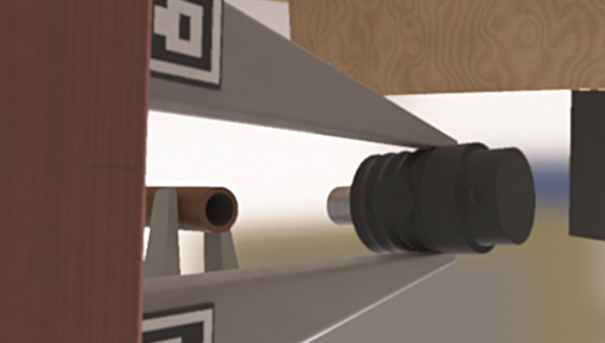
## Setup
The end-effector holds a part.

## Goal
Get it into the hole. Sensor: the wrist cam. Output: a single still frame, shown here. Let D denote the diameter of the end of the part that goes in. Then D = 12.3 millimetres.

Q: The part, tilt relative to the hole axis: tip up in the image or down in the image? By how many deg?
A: down, 4 degrees
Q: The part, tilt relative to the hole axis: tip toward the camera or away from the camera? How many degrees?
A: toward, 1 degree
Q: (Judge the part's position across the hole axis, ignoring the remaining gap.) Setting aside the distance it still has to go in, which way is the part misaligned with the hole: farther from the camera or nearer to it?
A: Nearer
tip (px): (338, 205)
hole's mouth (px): (219, 209)
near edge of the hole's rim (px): (204, 209)
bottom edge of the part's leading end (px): (338, 224)
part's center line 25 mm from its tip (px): (405, 201)
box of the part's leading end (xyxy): [326, 187, 350, 224]
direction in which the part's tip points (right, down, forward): [-0.86, 0.06, 0.50]
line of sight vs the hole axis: 38 degrees
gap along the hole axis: 64.5 mm
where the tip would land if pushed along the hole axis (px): (206, 201)
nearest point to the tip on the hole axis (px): (351, 214)
